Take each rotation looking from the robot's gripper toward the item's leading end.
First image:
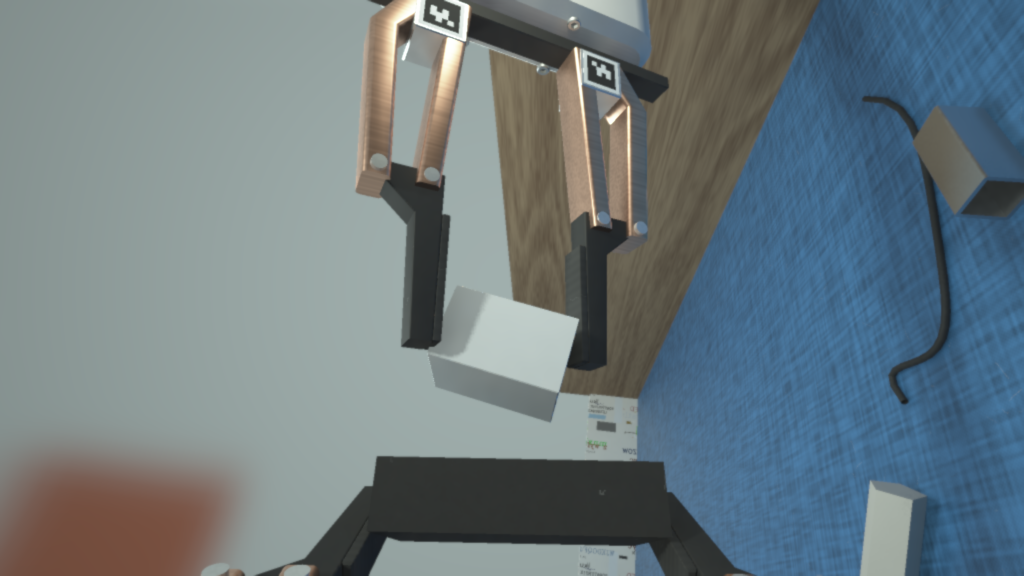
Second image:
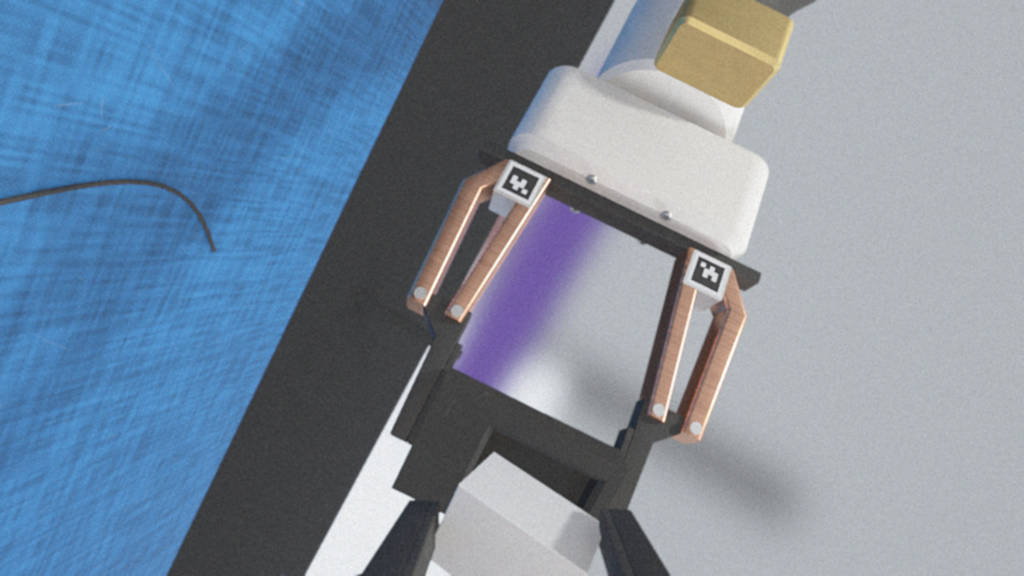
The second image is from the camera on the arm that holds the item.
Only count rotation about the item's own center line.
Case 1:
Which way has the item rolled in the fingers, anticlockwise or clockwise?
Clockwise

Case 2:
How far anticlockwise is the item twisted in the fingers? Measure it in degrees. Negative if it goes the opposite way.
-23.6
